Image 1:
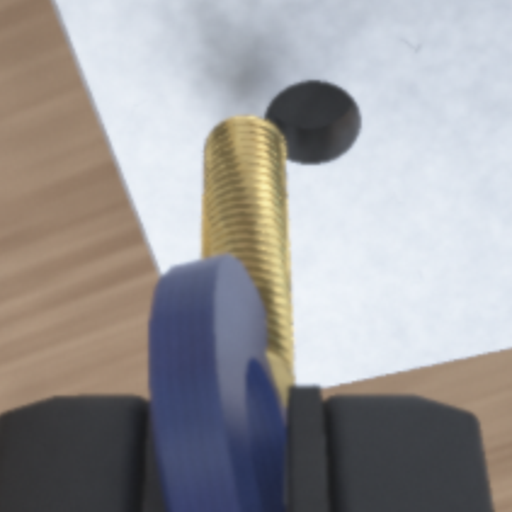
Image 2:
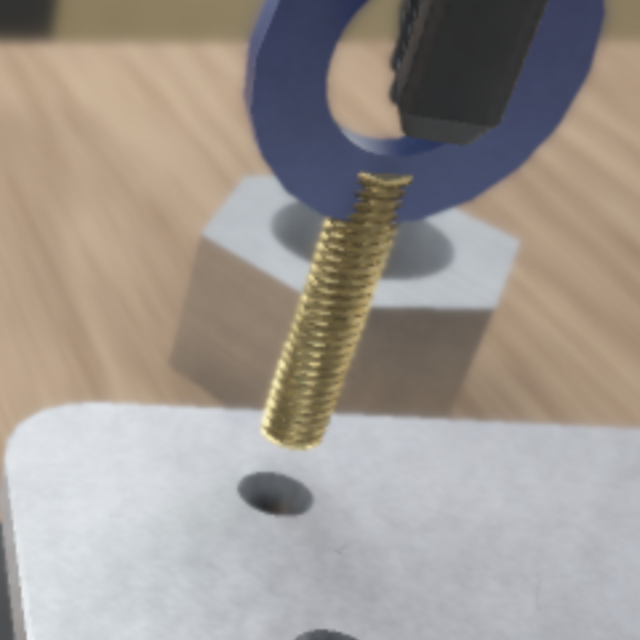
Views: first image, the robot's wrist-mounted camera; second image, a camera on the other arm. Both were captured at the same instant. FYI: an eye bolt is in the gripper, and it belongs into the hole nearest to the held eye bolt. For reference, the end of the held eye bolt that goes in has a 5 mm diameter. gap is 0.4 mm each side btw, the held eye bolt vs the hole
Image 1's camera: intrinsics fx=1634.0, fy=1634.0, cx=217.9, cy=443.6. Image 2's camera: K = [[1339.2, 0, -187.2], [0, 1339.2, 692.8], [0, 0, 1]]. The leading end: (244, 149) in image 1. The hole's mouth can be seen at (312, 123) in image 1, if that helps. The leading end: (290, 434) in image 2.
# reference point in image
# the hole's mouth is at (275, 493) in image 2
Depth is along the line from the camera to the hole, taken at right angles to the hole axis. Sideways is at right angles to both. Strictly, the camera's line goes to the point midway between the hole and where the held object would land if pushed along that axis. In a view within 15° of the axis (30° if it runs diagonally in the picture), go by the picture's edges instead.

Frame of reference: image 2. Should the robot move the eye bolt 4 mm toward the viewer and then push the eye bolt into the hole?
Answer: Yes. It's already straight, so go ahead.
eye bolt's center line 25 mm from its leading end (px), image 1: (247, 436)
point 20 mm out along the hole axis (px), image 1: (326, 332)
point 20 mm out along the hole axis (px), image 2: (356, 253)
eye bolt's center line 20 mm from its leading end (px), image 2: (373, 186)
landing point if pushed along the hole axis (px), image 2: (280, 465)
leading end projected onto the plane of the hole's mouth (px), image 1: (244, 122)
